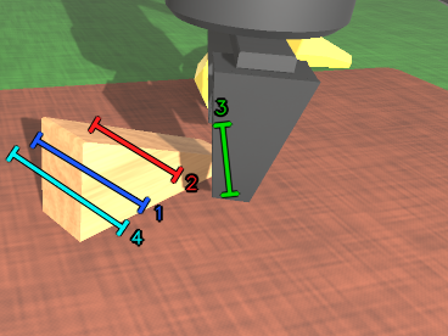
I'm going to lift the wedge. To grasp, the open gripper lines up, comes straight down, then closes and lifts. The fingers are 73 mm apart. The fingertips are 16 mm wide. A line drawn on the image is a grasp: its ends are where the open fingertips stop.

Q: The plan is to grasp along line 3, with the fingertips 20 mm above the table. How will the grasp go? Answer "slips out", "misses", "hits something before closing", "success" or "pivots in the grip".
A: misses
